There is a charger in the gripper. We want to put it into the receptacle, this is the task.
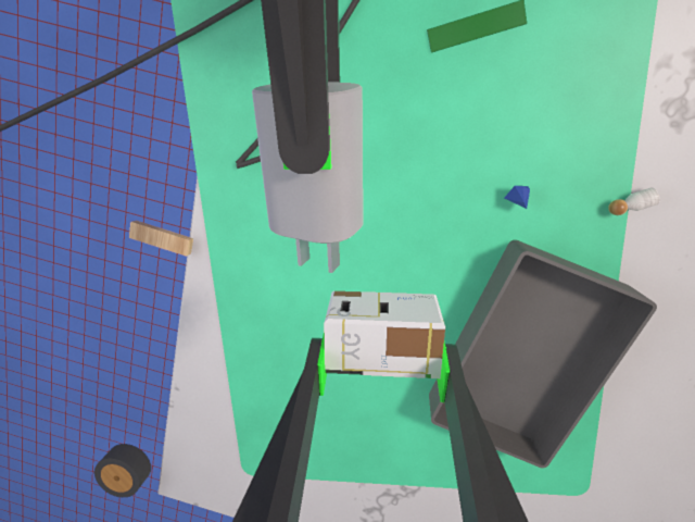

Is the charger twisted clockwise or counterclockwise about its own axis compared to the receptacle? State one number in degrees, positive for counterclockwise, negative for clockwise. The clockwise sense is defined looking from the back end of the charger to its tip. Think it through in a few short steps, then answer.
Across its tip, its midline runs from (302, 262) to (336, 269)
Matched to the receptacle, that would run from (300, 265) to (338, 266)
So it's rolled about 21° clockwise
Answer: -21
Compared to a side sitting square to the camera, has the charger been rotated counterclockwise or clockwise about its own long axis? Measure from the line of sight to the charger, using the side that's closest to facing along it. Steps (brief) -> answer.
Across its tip, its midline runs from (302, 262) to (336, 269)
Square to the camera, that would run from (299, 267) to (338, 264)
So it's rolled about 31° clockwise
Answer: Clockwise
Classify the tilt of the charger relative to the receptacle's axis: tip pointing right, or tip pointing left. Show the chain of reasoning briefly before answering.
Tip at (319, 266)
30 mm back along its center line: (313, 188)
If it were straight, that would be at (317, 184)
The difference has a component of 2.8 px left
At about 2.95 px/mm, that's 2.8 / 2.95 = 0.9 mm
Its back end leans asin(0.9 / 30) = 2° that way, so its tip points right
Answer: Right
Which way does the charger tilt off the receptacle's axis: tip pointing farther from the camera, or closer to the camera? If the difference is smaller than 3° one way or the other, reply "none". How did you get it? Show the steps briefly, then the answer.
If it were straight, the charger would be seen about 68° from end-on
It's seen about 60° from end-on
Its back end leans 68 - 60 = 8° closer to the camera, so its tip points farther from the camera
Answer: Farther
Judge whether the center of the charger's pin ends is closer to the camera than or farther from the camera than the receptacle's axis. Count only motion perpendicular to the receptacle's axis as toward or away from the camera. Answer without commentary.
Farther
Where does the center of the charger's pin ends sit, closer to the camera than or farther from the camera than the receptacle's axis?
Farther
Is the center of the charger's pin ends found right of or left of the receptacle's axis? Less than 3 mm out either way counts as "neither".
Left
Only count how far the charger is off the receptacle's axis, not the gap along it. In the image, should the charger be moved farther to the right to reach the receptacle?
Yes
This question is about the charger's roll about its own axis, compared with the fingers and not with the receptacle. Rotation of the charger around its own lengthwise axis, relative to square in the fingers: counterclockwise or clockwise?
Clockwise
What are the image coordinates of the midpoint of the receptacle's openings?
(364, 306)
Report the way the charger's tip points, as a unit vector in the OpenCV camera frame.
[0.02, 0.87, 0.49]
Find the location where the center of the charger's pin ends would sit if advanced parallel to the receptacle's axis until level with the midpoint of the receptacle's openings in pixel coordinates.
(319, 281)
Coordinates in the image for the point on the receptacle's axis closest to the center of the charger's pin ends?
(365, 290)
